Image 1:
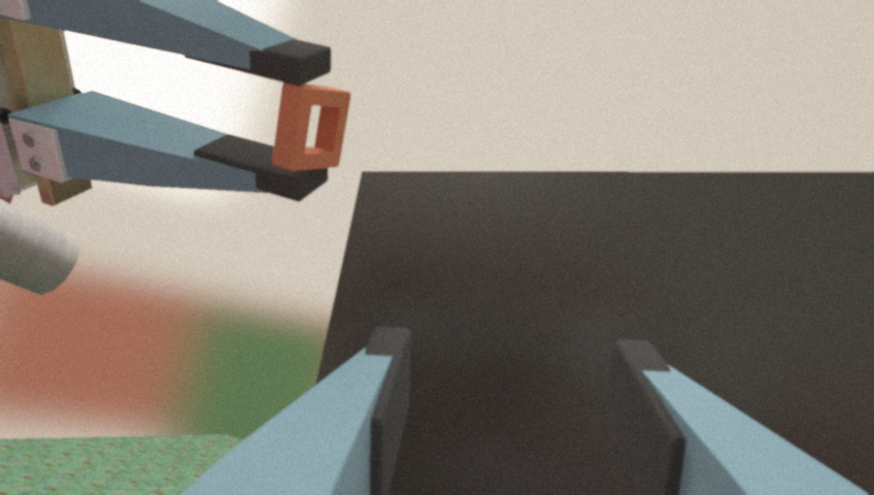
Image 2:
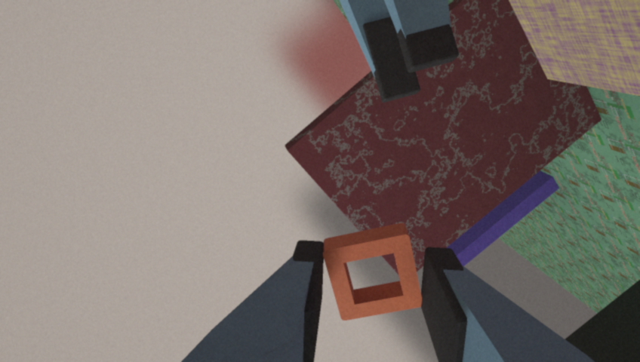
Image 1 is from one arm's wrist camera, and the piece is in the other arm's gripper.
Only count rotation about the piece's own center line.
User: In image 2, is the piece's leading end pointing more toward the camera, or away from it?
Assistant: Away

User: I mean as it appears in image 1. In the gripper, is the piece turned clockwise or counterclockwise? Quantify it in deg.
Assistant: Clockwise, 15°

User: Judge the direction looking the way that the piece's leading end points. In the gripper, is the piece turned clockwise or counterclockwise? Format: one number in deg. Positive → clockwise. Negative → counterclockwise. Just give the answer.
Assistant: -15
